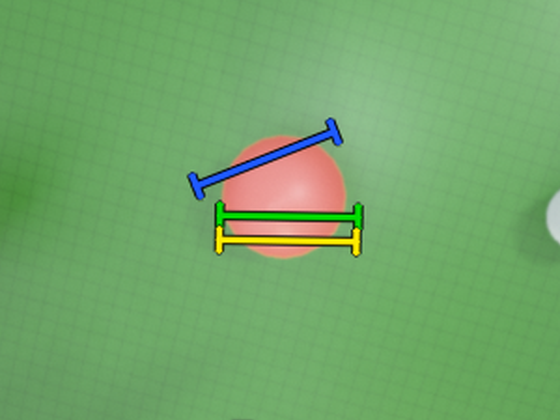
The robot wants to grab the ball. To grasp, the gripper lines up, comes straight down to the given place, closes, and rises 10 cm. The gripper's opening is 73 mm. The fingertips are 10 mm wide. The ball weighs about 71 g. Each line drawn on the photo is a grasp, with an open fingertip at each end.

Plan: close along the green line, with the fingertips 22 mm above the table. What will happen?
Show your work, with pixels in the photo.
Open fingertips: (219, 215) and (358, 217)
Way in: clear.
The fingers overlap it by 38 mm from their tips.
Width at the pads: 59 mm
Once gripped, the pads press on it about 10° from head-on.
Weight: about 71 g
Center of mass: (285, 196), 12 mm horizontally from the middle of where it's gripped
The pads can hold that.
Answer: It's held firmly, and lifts cleanly.
